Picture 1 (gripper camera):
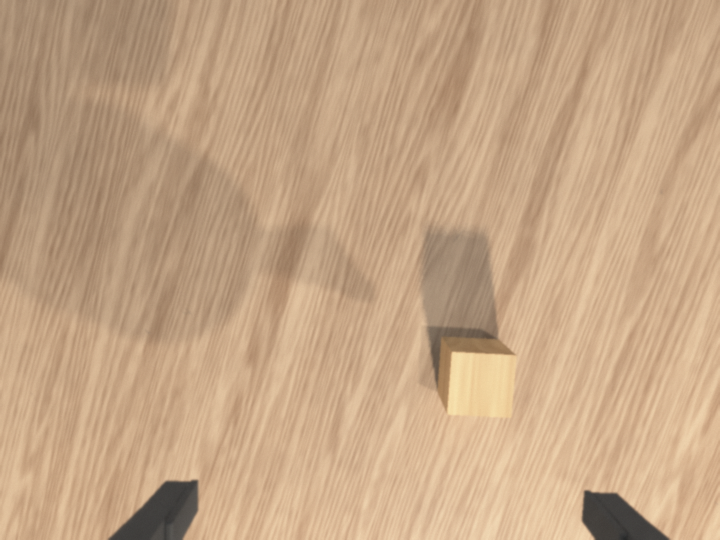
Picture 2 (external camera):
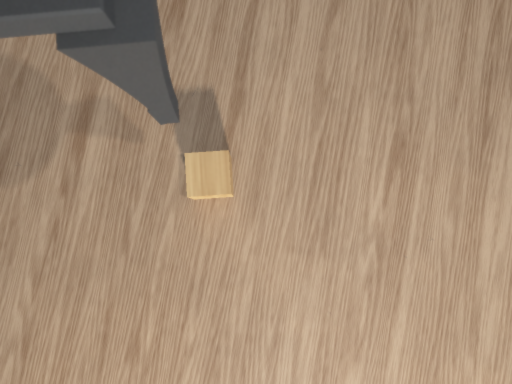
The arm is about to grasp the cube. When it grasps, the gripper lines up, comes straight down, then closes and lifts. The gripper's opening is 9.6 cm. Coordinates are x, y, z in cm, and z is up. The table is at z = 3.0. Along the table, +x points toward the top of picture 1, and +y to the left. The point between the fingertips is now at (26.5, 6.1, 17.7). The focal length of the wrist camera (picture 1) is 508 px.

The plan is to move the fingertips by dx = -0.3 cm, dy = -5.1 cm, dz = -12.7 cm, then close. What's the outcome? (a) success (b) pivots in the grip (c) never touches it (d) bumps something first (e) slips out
a

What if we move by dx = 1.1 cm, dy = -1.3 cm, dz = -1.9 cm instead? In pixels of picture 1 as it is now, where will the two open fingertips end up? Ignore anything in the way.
(262, 420) and (599, 429)

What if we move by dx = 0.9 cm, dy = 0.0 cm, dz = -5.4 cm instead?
(245, 387) and (516, 395)

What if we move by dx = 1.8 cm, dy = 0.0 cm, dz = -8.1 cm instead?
(260, 343) and (496, 350)

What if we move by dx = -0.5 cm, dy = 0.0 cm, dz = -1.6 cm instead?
(216, 480) and (557, 489)

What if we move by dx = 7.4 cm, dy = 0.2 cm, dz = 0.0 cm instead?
(181, 194) and (589, 207)

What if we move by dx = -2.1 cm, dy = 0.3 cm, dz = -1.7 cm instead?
(209, 529) and (541, 538)
